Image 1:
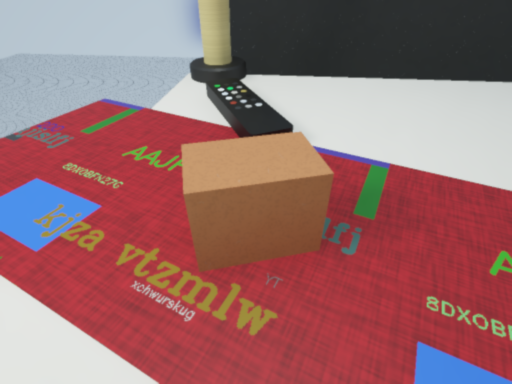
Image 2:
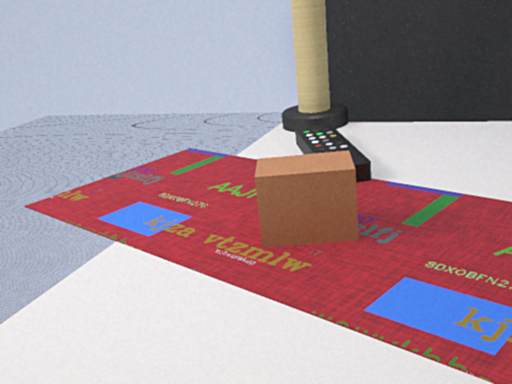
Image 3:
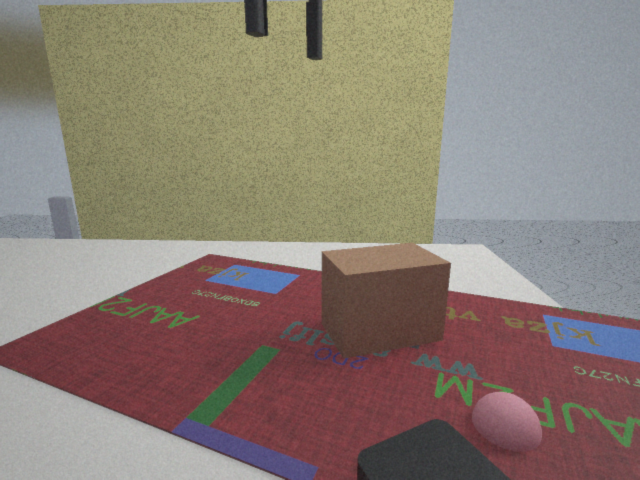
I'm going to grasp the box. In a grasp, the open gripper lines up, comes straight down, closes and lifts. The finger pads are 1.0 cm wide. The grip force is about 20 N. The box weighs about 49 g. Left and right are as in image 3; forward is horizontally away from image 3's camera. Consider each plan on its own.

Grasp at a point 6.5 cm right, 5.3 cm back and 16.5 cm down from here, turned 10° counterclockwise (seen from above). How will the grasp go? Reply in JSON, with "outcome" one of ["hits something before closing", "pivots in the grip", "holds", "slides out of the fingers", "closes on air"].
{"outcome": "hits something before closing"}

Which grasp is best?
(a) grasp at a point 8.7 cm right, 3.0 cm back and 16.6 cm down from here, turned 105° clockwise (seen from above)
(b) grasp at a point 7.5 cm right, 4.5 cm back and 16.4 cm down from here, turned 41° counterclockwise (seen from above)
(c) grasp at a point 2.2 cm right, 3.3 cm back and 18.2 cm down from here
(b)

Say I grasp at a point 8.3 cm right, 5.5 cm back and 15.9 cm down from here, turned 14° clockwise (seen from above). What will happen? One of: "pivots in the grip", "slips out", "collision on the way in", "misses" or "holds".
slips out

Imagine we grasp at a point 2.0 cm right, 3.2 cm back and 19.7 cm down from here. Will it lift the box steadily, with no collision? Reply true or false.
false

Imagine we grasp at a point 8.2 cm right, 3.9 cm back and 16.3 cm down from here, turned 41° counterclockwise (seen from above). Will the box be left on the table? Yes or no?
No

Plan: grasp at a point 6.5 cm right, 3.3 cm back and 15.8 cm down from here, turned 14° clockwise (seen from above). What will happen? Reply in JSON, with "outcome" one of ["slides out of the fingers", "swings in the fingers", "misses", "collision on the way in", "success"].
{"outcome": "collision on the way in"}

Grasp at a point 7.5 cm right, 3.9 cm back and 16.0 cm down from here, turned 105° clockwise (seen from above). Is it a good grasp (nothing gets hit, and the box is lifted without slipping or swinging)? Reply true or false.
true

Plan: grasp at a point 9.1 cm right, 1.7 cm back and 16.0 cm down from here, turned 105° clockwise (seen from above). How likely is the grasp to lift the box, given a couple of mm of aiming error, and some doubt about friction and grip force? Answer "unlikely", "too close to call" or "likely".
unlikely
